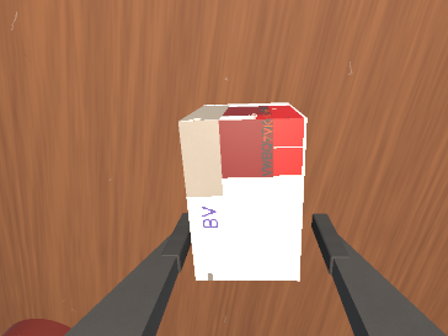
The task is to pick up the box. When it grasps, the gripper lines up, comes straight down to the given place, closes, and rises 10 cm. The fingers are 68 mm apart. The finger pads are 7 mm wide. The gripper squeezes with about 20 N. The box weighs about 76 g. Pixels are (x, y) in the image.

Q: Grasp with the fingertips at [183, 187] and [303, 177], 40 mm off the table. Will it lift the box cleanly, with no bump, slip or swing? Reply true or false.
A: true
